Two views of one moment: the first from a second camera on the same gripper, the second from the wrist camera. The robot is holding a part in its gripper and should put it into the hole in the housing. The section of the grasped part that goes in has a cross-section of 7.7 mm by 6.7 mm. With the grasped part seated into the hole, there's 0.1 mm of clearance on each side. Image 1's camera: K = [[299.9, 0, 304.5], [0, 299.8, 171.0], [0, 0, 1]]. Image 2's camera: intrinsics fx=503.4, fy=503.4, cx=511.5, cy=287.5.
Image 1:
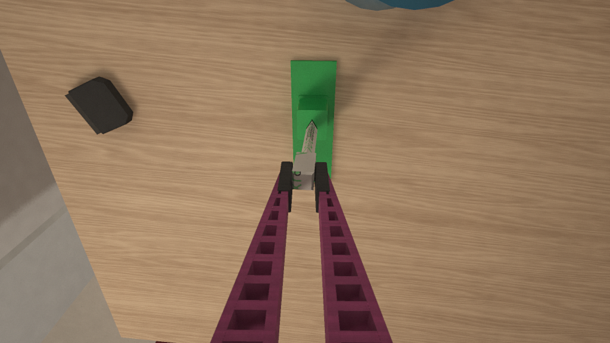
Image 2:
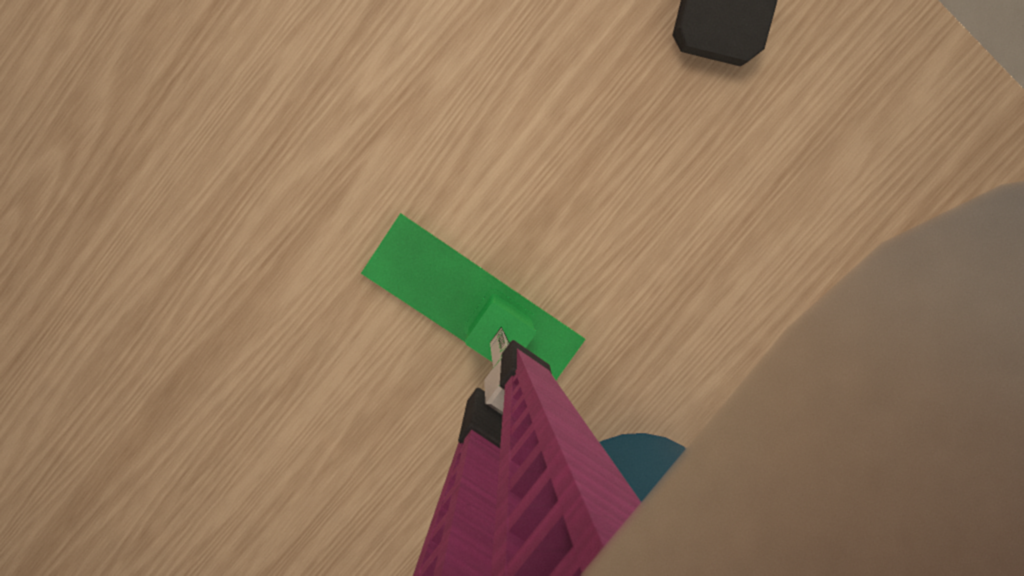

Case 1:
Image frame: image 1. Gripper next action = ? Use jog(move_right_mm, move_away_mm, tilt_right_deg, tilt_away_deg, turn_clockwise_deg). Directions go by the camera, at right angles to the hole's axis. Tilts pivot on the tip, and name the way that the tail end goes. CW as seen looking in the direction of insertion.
jog(0.0, -0.1, 2, 2, -1)
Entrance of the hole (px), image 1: (311, 125)
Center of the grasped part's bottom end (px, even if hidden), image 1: (311, 126)
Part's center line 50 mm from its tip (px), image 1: (306, 161)
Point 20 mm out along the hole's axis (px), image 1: (311, 138)
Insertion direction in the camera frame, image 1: [0.05, -0.53, 0.85]
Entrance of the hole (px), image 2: (500, 337)
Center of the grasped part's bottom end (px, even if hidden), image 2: (500, 338)
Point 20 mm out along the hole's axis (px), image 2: (500, 350)
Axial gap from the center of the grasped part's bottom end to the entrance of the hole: 1.4 mm
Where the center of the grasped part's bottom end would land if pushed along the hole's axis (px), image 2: (500, 337)
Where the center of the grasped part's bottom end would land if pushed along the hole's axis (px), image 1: (311, 125)
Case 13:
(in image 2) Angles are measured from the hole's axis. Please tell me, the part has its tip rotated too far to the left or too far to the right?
Too far to the left.
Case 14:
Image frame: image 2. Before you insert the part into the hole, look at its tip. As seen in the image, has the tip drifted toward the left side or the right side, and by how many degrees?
The left side, 2.4 degrees
